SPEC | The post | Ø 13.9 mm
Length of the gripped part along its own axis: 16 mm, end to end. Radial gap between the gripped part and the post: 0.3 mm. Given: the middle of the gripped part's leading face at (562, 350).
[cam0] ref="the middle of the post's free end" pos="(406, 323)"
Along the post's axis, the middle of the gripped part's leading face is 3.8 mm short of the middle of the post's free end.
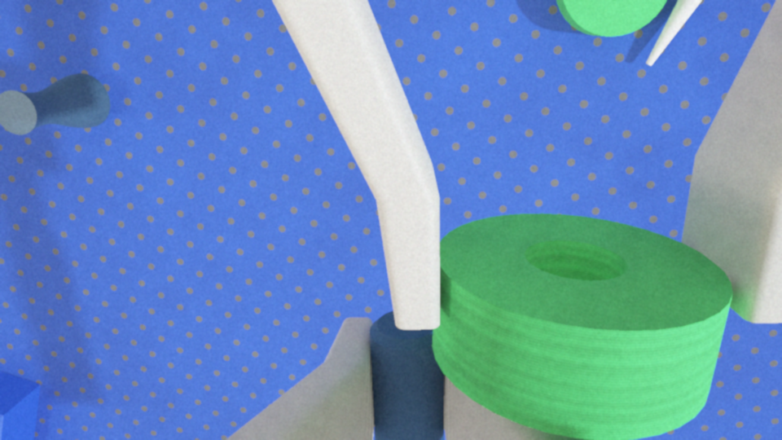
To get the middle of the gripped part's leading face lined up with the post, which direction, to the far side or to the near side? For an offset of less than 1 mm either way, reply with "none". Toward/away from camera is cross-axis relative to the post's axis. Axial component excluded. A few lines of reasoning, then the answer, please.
Leading end at (562, 350), post at (406, 323)
Gap along the axis ≈ 3.8 mm
Pushed straight on, it lands at (560, 371)
Its miss has a component of 39.1 px to the near side
Scale that way ≈ 3.15 px/mm
Offset = 39.1 / 3.15 = 12.4 mm
=> Far side
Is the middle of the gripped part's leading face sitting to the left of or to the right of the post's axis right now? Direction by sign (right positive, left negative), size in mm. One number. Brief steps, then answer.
Leading end at (562, 350), post at (406, 323)
Gap along the axis ≈ 3.8 mm
Pushed straight on, it lands at (560, 371)
Its miss has a component of 154.4 px right
Scale that way ≈ 5.88 px/mm
Offset = 154.4 / 5.88 = 26.3 mm
=> 26.3
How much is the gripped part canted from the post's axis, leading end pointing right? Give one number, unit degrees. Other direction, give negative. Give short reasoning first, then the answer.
Leading end at (562, 350)
10 mm back along its center line: (570, 293)
If it were straight, that would be at (567, 293)
The difference has a component of 3.0 px right
At about 6.88 px/mm, that's 3.0 / 6.88 = 0.4 mm
Its tail end leans asin(0.4 / 10) = 2° that way, so its leading end points left
=> -2
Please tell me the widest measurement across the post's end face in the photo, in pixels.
60 px
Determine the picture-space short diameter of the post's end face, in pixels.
30 px
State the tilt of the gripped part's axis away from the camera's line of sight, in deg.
59°
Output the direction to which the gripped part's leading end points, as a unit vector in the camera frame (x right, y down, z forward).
[-0.02, 0.94, 0.34]
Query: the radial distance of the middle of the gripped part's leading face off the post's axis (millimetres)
29.0 mm
